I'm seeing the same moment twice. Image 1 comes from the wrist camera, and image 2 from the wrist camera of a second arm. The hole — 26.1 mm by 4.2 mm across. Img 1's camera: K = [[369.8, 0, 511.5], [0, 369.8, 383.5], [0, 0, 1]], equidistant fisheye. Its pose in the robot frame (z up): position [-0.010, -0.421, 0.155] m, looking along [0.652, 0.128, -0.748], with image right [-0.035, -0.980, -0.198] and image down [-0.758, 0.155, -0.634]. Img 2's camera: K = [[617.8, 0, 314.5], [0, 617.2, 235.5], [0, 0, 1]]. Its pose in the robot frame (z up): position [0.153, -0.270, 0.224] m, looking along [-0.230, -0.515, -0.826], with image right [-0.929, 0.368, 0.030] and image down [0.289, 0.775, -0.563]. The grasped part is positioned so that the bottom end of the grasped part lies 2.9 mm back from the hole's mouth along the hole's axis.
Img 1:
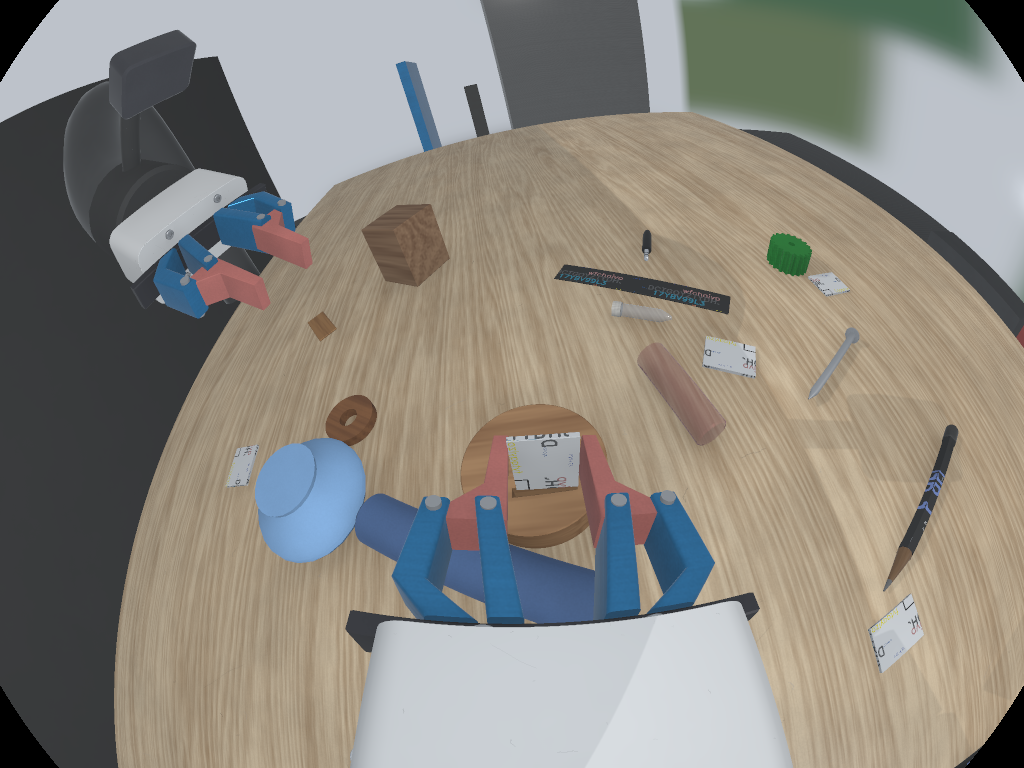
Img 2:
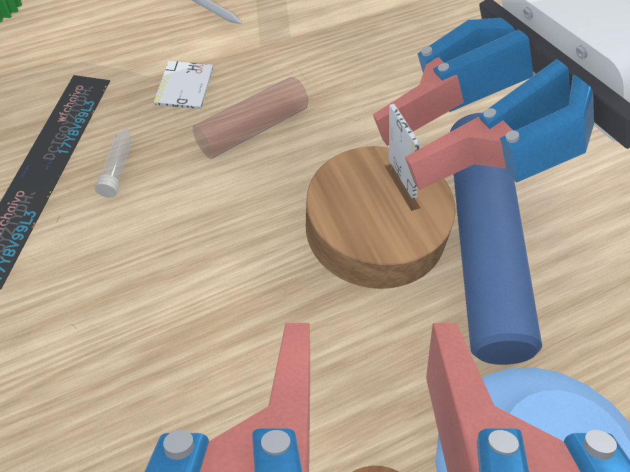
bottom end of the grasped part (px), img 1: (547, 486)
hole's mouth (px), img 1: (544, 488)
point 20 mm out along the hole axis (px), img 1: (536, 466)
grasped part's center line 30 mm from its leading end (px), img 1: (543, 440)
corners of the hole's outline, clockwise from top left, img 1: (511, 487), (575, 479), (577, 488), (512, 497)
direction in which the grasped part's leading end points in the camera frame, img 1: [0.12, 0.72, 0.69]
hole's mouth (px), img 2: (402, 186)
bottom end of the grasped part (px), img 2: (402, 178)
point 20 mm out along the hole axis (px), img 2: (409, 154)
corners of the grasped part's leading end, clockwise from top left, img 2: (388, 160), (393, 159), (416, 197), (412, 199)
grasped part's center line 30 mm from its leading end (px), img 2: (404, 126)
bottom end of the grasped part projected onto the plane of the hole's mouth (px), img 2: (401, 182)
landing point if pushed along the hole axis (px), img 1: (548, 489)
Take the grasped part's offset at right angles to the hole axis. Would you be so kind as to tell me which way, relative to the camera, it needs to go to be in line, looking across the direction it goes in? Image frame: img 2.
Toward the camera
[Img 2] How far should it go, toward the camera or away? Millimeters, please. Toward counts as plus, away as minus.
+1.6 mm
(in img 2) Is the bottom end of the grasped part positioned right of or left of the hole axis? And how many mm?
left, 0.5 mm
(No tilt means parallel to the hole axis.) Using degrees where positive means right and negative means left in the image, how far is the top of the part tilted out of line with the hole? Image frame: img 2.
-7°
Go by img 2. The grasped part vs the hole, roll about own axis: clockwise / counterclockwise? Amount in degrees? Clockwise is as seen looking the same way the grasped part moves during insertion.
clockwise, 2 deg
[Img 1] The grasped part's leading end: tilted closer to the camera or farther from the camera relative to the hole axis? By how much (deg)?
closer, 5 deg
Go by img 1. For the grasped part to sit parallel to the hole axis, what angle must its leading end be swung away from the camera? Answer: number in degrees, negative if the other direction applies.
+5
